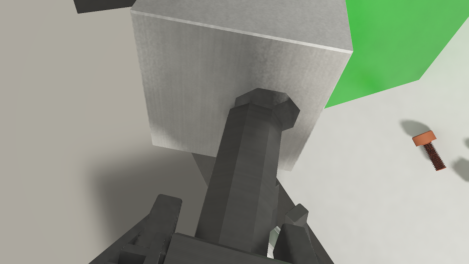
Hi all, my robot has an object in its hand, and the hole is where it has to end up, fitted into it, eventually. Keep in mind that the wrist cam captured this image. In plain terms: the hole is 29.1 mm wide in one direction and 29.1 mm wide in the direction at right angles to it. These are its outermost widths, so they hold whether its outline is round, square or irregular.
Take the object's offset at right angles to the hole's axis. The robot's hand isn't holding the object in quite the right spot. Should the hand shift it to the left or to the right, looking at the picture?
It should shift it to the right.
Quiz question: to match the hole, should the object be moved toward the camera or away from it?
Toward it
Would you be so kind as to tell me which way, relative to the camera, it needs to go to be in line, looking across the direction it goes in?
Toward the camera
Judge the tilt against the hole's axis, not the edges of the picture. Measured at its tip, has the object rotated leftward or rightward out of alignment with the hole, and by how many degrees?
Rightward, 2°
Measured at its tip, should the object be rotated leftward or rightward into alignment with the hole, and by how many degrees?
Leftward, 2°
